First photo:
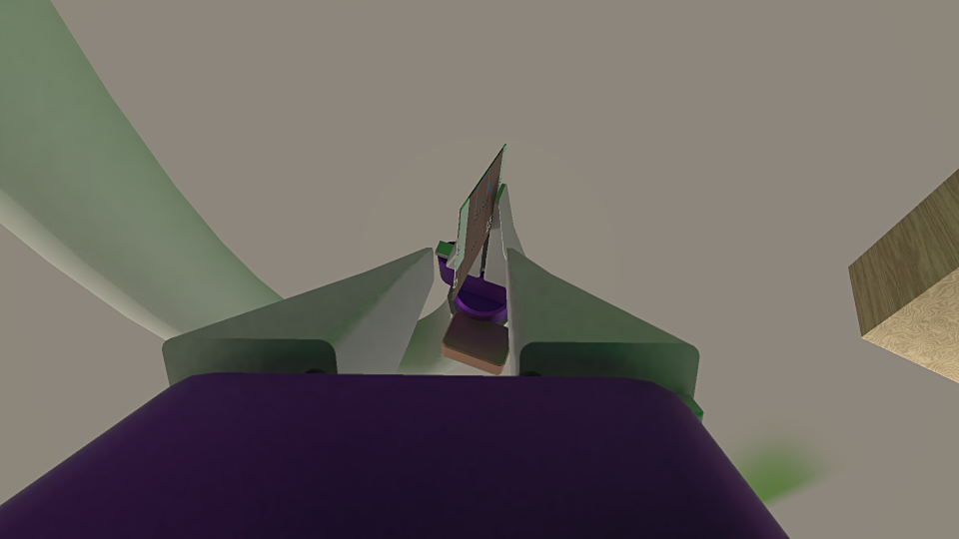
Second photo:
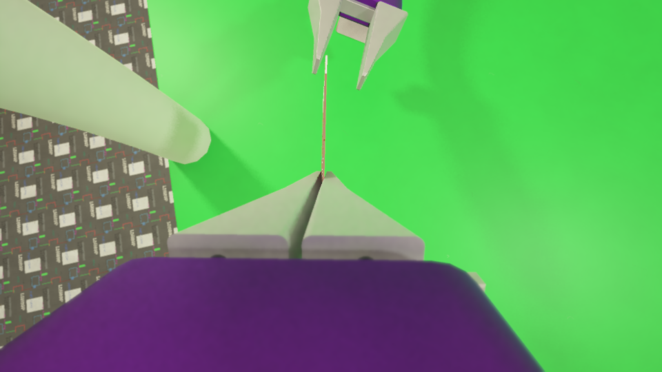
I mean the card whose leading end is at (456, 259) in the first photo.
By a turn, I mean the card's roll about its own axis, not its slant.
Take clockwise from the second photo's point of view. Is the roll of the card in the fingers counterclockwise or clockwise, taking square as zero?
Clockwise
